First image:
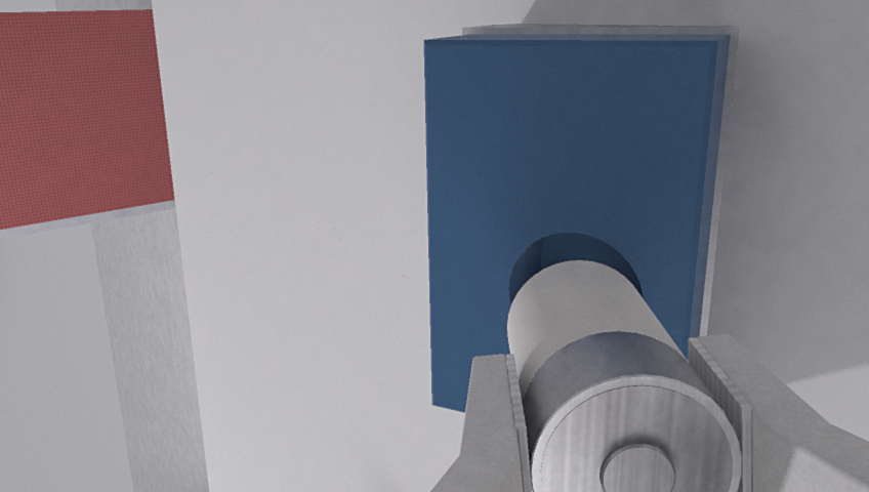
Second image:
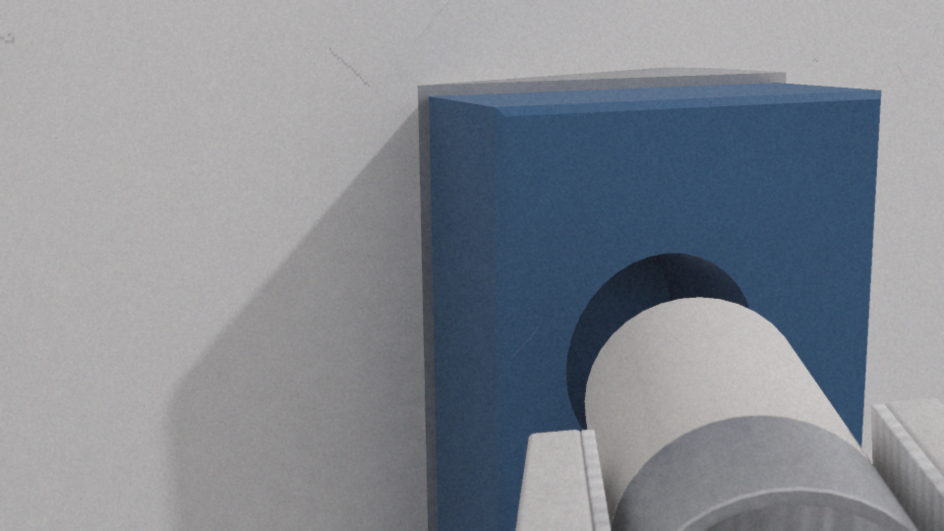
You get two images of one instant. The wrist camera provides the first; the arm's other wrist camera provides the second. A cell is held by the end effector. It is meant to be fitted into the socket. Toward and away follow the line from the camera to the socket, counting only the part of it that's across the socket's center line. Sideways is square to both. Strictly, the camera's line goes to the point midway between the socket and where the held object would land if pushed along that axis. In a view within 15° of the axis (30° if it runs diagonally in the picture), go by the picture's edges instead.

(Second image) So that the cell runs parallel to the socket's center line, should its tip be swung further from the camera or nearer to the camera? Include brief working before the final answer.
Tip at (694, 401)
20 mm back along its center line: (723, 474)
If it were straight, that would be at (798, 457)
The difference has a component of 48.0 px nearer to the camera
At about 7.68 px/mm, that's 48.0 / 7.68 = 6.2 mm
Its rear end leans asin(6.2 / 20) = 18° that way, so its tip points further from the camera
=> Nearer
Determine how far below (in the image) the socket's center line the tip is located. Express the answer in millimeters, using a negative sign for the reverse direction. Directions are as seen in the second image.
2.8
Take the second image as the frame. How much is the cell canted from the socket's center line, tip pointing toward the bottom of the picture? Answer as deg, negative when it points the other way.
-15
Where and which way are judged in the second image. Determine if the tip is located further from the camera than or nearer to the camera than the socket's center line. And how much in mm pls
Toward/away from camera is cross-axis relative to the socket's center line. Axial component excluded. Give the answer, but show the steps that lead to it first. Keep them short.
The second image: tip at (694, 401), socket at (663, 359)
The first image: tip at (576, 326), socket at (573, 298)
Let g be the gap along the axis, d the offset away from the second image's camera, and s the offset downward in the second image
s ≈ 2.8 mm
In the second image it looks 5.3 mm out along the axis: 0.57 g + 0.82 d - 0.01 s = 5.3
In the first image it looks 3.5 mm across the axis (right is positive): -1.0 d - 0.02 s = 3.5
Solving: g = 14.5 mm, d = -3.6 mm
=> Nearer, 3.6 mm
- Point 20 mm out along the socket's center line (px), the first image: (544, 336)
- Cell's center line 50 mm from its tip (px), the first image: (636, 472)
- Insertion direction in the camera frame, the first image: [0.43, -0.29, 0.85]
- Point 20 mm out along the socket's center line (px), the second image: (752, 404)
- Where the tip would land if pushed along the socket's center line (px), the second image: (633, 368)
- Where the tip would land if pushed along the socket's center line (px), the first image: (595, 298)
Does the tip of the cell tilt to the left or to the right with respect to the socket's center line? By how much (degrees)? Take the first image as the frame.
Left, 23°
